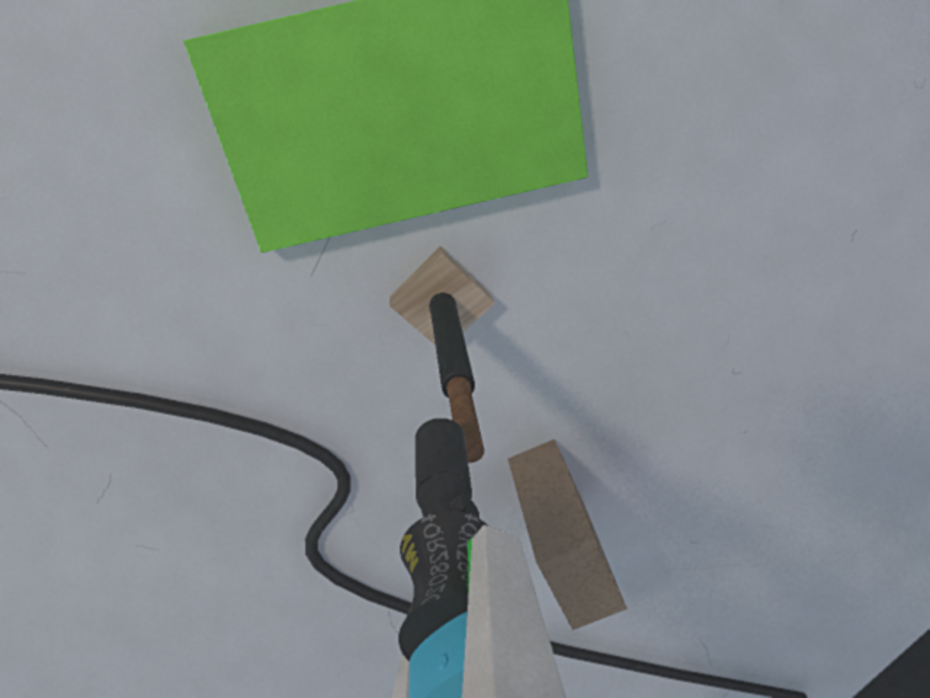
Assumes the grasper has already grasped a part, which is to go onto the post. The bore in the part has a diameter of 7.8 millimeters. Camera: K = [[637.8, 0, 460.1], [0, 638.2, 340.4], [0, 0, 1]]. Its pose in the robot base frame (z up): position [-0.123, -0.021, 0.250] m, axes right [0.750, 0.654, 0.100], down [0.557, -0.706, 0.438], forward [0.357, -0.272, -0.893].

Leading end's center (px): (439, 438)
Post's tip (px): (471, 451)
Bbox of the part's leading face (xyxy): [414, 417, 464, 458]
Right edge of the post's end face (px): (484, 449)
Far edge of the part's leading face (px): (443, 458)
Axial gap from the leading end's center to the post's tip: 2.8 mm
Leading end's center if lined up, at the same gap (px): (472, 458)
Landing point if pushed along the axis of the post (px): (438, 431)

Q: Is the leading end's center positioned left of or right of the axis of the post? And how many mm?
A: Left, 7.4 mm

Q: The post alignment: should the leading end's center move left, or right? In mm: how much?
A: Right, 7.4 mm

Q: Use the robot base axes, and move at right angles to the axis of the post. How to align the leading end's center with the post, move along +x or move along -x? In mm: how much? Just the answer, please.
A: +x, 10.8 mm

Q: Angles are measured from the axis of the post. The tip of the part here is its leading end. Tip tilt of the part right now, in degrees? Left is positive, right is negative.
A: -2°

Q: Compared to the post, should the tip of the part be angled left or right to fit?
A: Left.

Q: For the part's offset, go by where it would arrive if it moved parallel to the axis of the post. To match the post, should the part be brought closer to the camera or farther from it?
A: Farther

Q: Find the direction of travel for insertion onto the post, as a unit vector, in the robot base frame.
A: [0.00, 0.00, -1.00]

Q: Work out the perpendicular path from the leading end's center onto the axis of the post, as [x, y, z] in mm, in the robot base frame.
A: [10.8, 0.3, 0.0]

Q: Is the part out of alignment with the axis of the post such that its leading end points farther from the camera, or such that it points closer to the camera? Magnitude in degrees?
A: Farther, 1 deg

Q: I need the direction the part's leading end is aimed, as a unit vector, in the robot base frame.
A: [0.02, 0.01, -1.00]
